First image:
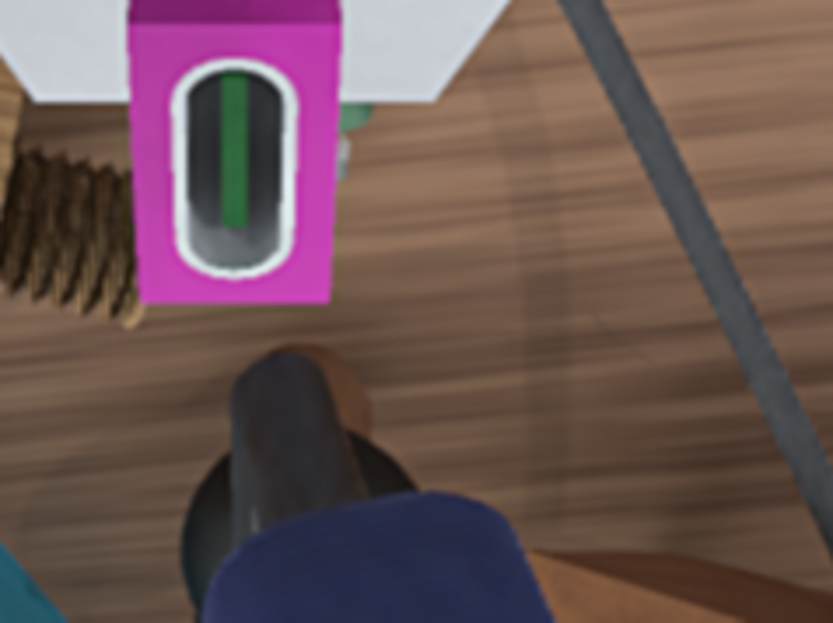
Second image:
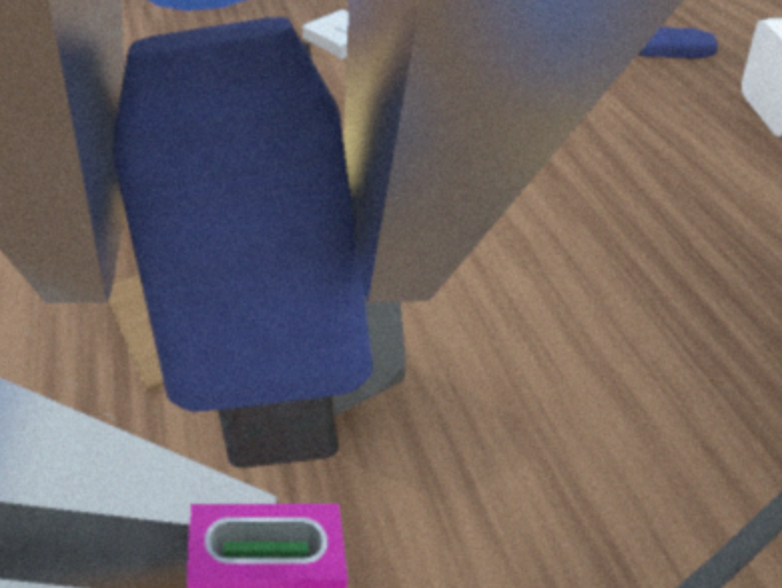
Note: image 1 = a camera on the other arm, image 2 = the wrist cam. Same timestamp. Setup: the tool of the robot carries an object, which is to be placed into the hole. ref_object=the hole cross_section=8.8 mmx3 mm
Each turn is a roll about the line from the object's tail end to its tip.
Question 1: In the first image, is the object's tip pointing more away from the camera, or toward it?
away
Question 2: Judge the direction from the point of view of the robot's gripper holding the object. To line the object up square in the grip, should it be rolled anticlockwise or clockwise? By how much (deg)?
1° anticlockwise
